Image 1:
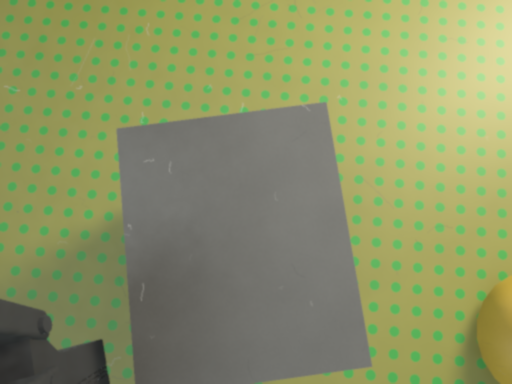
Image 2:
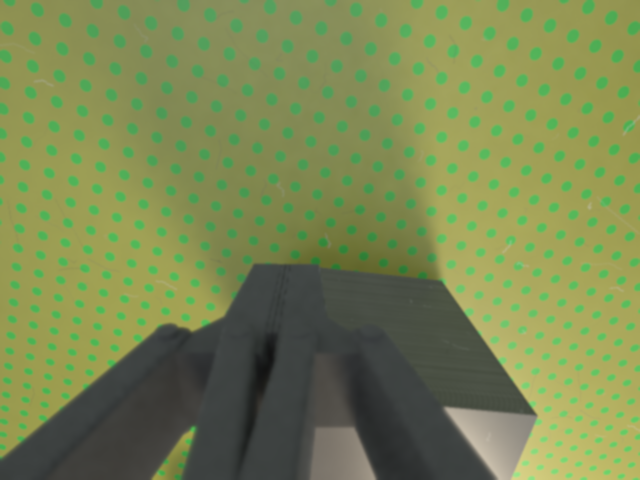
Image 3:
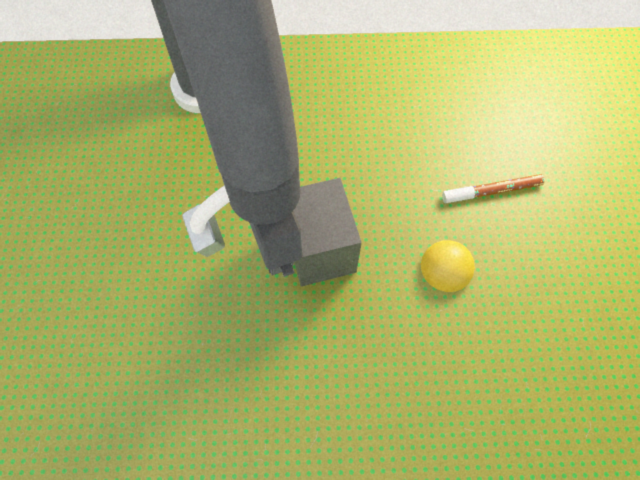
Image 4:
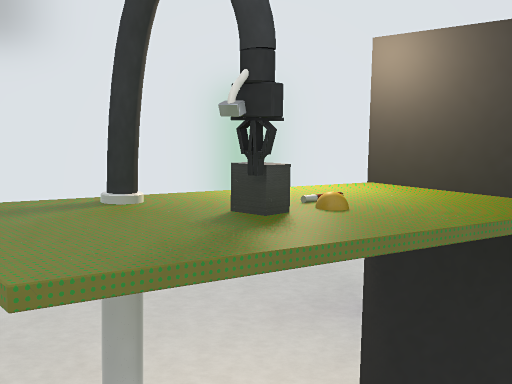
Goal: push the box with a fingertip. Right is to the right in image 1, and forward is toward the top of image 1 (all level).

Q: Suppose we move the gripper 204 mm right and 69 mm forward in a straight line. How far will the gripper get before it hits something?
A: About 15 mm
